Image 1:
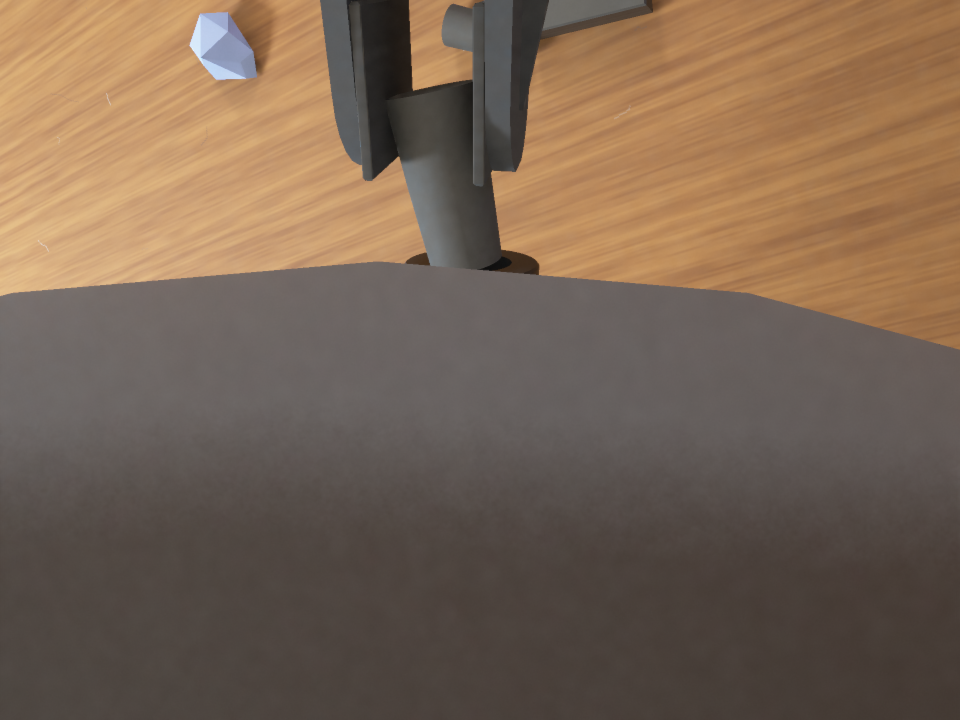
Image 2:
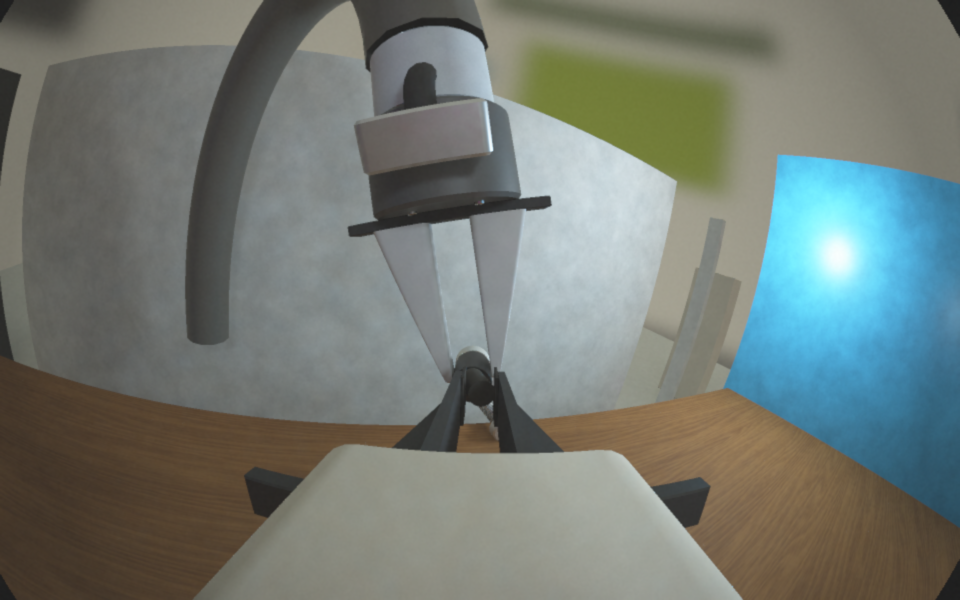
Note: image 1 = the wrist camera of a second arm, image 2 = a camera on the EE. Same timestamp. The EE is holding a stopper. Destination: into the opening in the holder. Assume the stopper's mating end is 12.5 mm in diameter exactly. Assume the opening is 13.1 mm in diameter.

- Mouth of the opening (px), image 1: (471, 262)
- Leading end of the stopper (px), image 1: (466, 261)
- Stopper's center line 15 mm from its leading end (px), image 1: (445, 164)
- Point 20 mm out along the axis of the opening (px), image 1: (470, 132)
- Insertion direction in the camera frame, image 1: [0.00, 0.93, 0.36]
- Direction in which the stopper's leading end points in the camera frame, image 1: [0.19, 0.89, 0.42]
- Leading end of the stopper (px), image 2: (472, 377)
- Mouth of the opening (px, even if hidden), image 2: (472, 385)
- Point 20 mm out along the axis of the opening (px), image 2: (472, 401)
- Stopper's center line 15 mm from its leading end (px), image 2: (477, 386)
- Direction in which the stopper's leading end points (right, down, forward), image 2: [-0.19, -0.08, 0.98]
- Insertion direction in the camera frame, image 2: [-0.01, -0.17, 0.99]
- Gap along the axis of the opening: 1.3 mm
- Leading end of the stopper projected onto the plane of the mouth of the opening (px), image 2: (472, 376)
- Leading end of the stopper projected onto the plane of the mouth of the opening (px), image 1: (466, 269)

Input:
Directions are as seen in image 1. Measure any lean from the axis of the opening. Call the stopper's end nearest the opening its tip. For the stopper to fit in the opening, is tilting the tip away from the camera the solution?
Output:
No

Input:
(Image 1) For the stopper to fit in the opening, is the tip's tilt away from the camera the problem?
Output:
Yes

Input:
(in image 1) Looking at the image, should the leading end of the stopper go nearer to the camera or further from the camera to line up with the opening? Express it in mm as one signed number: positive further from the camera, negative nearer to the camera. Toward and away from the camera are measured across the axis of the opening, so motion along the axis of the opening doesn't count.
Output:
5.0

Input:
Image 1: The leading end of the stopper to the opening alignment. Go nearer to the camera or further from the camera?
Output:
Further

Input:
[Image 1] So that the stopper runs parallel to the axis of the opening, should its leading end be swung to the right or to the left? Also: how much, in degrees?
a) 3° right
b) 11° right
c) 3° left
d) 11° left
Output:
d

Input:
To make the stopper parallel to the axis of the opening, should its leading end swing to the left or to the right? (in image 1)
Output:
Left

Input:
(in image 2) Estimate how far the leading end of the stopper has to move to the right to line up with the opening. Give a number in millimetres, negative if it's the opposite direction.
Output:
0.1

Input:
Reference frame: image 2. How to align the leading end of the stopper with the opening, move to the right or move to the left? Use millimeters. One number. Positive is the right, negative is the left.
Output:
0.1

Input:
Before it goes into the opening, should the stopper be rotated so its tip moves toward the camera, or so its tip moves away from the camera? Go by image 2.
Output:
It should be rotated so its tip moves toward the camera.

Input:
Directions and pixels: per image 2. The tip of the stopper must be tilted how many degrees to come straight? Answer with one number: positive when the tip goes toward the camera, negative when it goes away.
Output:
+5°
